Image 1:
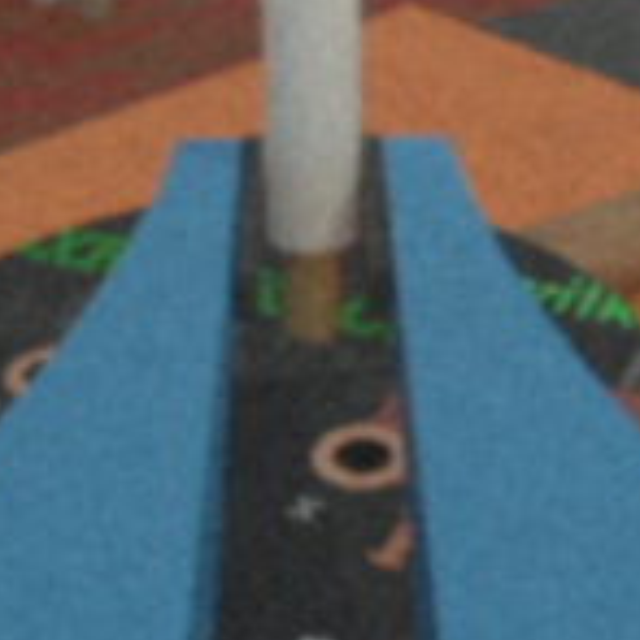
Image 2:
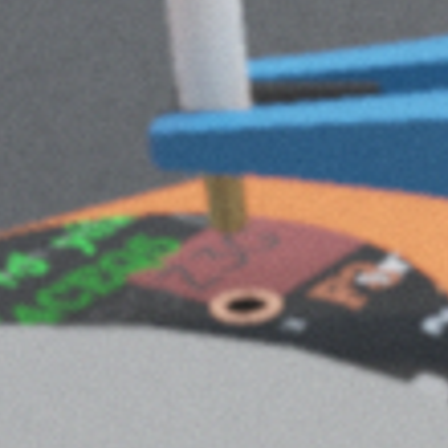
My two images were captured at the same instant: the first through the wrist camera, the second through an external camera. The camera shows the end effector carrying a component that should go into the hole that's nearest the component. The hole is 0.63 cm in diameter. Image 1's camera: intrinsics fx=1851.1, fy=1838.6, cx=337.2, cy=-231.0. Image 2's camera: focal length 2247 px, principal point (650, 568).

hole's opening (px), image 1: (362, 456)
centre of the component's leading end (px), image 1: (312, 333)
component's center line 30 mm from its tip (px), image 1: (310, 44)
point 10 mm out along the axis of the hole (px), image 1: (359, 367)
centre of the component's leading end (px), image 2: (229, 228)
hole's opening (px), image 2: (246, 305)
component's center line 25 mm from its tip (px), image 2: (208, 48)
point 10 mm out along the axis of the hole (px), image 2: (240, 240)
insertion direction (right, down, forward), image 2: [-0.01, 0.84, 0.54]
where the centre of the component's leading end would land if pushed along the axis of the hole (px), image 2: (238, 319)
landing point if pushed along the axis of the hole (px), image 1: (317, 456)
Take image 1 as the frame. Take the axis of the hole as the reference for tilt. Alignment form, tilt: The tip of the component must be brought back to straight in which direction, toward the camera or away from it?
The tip must be brought back 2° away from the camera.
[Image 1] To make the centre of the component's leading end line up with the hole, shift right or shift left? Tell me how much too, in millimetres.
right, 4.5 mm
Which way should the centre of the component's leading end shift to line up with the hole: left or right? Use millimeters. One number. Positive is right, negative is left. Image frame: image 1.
4.5
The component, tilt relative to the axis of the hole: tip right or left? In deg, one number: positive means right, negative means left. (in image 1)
-2
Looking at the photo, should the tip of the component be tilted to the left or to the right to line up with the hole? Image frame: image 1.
To the right.
